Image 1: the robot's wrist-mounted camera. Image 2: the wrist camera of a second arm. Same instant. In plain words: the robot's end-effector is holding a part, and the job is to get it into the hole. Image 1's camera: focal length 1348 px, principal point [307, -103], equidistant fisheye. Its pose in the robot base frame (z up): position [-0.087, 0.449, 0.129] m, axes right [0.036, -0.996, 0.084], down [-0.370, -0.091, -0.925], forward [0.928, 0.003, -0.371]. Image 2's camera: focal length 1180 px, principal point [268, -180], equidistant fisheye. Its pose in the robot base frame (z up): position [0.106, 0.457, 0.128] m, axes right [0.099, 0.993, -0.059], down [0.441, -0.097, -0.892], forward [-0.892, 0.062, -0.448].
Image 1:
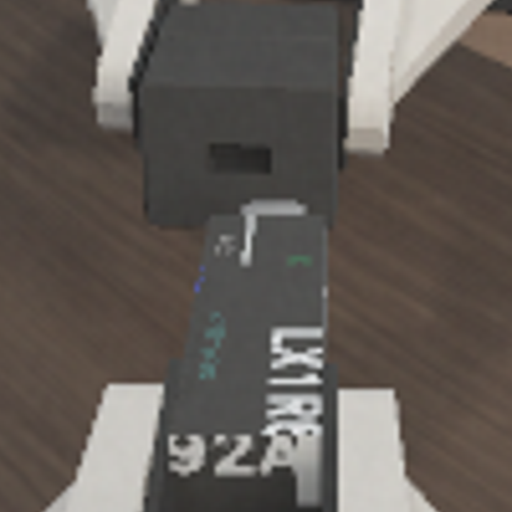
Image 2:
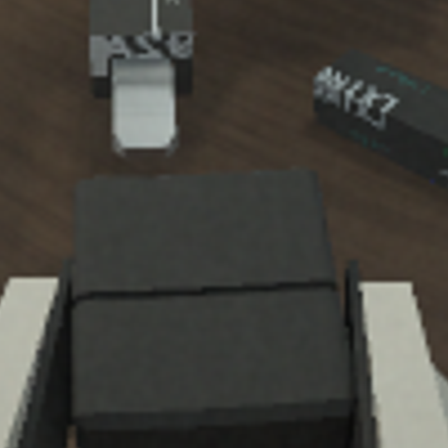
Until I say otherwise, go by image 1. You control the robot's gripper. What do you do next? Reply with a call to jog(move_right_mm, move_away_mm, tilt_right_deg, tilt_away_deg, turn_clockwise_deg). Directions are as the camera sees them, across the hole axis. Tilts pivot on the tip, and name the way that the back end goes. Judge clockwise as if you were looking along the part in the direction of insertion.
jog(-4.2, 0.3, 0, 4, 1)
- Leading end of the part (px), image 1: [274, 211]
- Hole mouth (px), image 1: [238, 159]
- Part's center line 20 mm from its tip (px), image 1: [264, 311]
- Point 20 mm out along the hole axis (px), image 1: [222, 259]
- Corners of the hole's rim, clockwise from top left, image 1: [206, 143], [270, 145], [270, 174], [207, 173]
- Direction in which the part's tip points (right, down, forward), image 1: [0.02, -0.21, 0.98]
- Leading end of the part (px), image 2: [146, 153]
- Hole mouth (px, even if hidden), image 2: [197, 235]
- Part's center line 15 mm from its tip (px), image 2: [141, 40]
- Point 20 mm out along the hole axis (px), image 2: [185, 80]
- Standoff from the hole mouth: 10 mm
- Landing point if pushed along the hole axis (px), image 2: [149, 238]
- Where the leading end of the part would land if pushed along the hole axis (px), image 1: [279, 162]
